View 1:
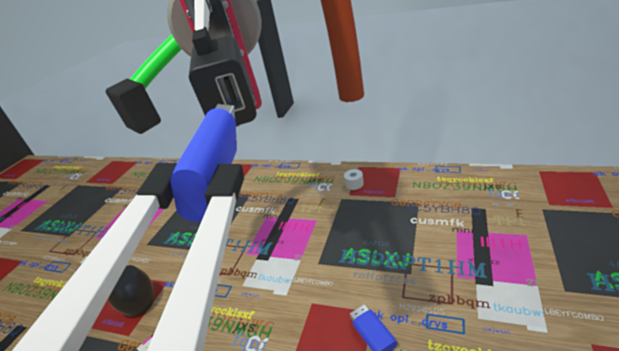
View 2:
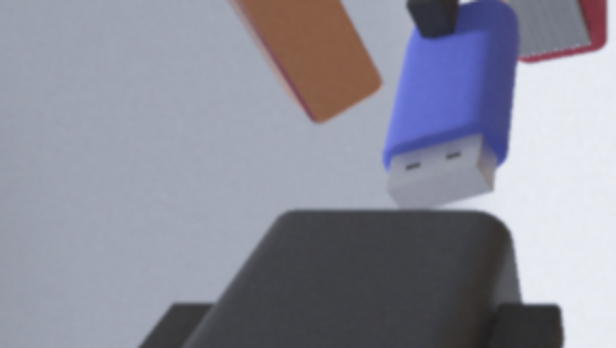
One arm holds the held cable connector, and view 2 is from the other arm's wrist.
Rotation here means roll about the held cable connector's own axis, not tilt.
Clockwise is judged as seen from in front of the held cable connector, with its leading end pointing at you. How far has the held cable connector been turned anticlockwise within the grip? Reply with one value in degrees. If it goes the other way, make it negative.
+5
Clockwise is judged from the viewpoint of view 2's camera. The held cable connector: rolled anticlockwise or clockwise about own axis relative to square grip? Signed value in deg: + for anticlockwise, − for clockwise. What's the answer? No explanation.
+5
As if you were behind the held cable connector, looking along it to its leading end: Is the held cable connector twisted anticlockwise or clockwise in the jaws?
Clockwise
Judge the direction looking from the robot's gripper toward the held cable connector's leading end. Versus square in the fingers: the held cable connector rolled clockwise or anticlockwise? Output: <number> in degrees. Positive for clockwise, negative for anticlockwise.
+5
